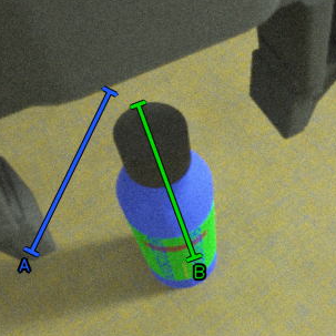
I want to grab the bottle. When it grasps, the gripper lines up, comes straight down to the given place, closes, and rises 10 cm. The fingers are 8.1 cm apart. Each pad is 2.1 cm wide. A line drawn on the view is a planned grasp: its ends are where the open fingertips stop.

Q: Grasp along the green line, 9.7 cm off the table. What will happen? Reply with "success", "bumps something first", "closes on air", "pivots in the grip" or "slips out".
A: success
